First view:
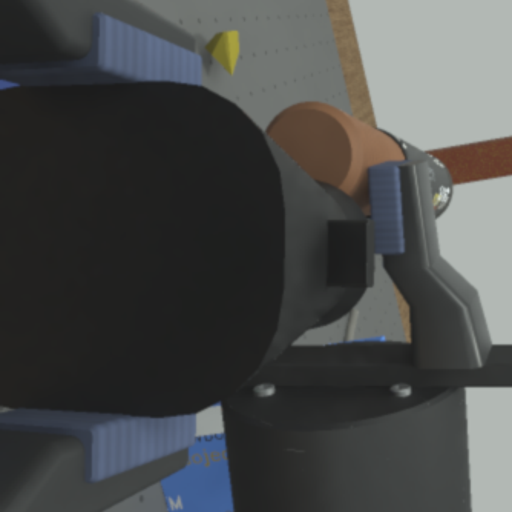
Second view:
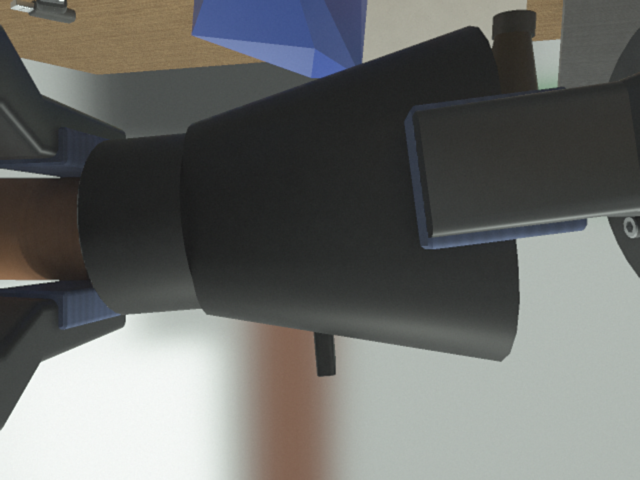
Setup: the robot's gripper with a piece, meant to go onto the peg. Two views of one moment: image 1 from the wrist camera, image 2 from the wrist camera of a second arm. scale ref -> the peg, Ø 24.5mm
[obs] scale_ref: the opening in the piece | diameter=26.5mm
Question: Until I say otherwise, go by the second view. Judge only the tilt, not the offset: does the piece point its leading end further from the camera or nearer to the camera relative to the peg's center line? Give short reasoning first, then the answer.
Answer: If it were straight, the piece would be seen about 64° from end-on
It's seen about 66° from end-on
Its back end leans 66 - 64 = 2° further from the camera, so its leading end points nearer to the camera
Answer: Nearer

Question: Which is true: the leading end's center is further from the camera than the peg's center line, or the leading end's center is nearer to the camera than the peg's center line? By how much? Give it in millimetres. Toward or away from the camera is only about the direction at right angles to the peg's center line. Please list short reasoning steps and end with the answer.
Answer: The second view: leading end at (122, 227), peg at (154, 228)
The first view: leading end at (304, 254), peg at (307, 154)
Let g be the gap along the axis, d the offset away from the second view's camera, and s the offset downward in the second view
s ≈ -0.3 mm
In the second view it looks -5.7 mm out along the axis: 0.92 g + 0.38 d = -5.7
In the first view it looks 21.0 mm across the axis (down is positive): -0.95 d - 0.32 s = 21.0
Solving: g = 2.9 mm, d = -22.0 mm
Answer: 22.0 mm nearer
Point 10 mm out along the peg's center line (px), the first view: (290, 149)
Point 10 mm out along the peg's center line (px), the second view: (195, 228)
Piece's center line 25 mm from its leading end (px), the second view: (253, 216)
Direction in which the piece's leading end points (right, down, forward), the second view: [-1.00, 0.08, 0.02]
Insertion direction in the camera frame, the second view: [-1.00, 0.00, 0.06]
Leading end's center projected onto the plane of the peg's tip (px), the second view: (106, 227)
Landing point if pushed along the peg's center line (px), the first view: (309, 253)

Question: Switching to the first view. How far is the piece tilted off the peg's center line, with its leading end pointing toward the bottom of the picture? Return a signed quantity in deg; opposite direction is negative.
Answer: +1

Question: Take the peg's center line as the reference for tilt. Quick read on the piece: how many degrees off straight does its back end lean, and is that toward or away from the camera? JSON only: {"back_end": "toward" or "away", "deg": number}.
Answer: {"back_end": "away", "deg": 5}

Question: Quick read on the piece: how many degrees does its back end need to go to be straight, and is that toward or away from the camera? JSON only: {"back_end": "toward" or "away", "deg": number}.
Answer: {"back_end": "toward", "deg": 5}

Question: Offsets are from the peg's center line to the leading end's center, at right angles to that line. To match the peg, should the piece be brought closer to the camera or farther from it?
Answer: Farther
